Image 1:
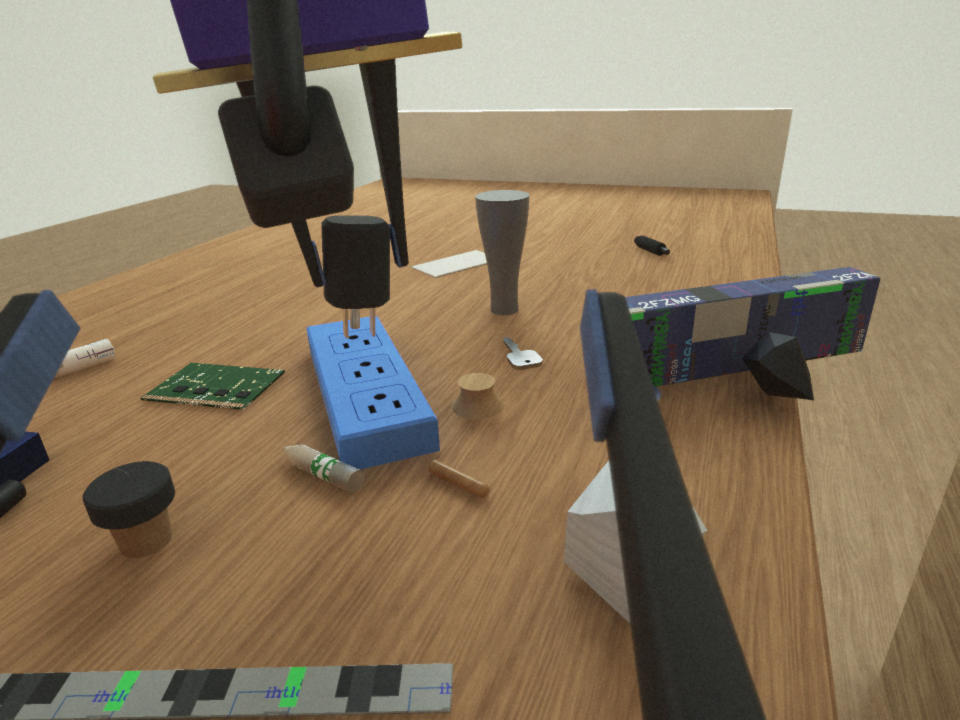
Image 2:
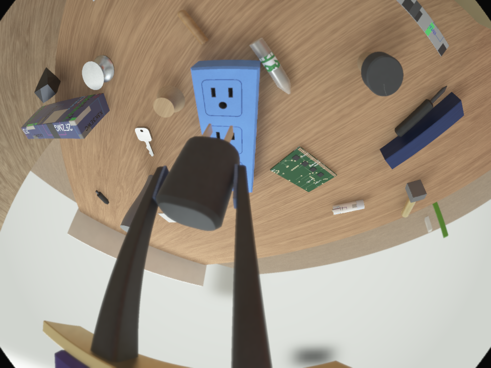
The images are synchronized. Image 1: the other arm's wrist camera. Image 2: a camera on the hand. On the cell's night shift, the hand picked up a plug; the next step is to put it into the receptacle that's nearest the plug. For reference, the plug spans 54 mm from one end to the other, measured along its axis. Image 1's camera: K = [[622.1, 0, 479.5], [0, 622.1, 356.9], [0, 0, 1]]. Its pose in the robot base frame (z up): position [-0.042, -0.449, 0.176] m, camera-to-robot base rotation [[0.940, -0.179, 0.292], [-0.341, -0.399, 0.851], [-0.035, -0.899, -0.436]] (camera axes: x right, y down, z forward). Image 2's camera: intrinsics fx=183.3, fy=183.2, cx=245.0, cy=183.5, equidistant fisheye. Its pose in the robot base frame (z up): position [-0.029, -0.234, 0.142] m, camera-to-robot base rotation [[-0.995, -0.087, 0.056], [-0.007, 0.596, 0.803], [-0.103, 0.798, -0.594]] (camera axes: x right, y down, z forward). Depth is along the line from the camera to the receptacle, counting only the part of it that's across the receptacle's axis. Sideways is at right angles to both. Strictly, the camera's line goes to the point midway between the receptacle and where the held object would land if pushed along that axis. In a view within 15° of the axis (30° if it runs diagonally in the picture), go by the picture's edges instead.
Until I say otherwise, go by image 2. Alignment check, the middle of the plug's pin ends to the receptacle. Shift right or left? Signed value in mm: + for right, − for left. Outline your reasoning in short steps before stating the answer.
Tip at (222, 135), receptacle at (222, 98)
Gap along the axis ≈ 37.9 mm
Pushed straight in, it lands at (232, 104)
Its miss has a component of 11.5 px right
Scale that way ≈ 1.34 px/mm
Offset = 11.5 / 1.34 = 8.6 mm
=> -8.6

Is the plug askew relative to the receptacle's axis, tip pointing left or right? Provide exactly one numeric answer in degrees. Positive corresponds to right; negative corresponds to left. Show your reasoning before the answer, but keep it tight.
Tip at (222, 135)
50 mm back along its center line: (189, 210)
If it were straight, that would be at (200, 210)
The difference has a component of 10.4 px left
At about 2.3 px/mm, that's 10.4 / 2.3 = 4.5 mm
Its rear end leans asin(4.5 / 50) = 5° that way, so its tip points right
=> 5

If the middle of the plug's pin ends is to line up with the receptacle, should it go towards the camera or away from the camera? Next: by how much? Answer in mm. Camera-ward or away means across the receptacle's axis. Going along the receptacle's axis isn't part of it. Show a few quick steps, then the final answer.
Image 2: tip at (222, 135), receptacle at (222, 98)
Image 1: tip at (357, 332), receptacle at (382, 401)
Let g be the gap along the axis, d the offset away from image 2's camera, and s the offset to the right in image 2
s ≈ 8.6 mm
In image 2 it looks 19.8 mm out along the axis: 0.49 g + 0.87 d - 0.05 s = 19.8
In image 1 it looks 34.9 mm out along the axis: 0.87 g + 0.47 d + 0.11 s = 34.9
Solving: g = 38.0 mm, d = 1.8 mm
=> Towards, 1.8 mm

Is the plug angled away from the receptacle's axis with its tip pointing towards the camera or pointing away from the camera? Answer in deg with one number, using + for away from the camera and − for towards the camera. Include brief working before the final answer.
If it were straight, the plug would be seen about 40° from end-on
It's seen about 45° from end-on
Its rear end leans 45 - 40 = 5° away from the camera, so its tip points towards the camera
=> -5
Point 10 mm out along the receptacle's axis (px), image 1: (380, 384)
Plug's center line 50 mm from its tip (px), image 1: (355, 228)
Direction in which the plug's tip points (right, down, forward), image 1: [-0.06, 0.93, 0.37]
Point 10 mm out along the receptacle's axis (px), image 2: (219, 105)
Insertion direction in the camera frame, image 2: [0.10, -0.80, 0.59]
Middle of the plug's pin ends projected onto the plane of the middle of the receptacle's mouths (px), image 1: (366, 400)
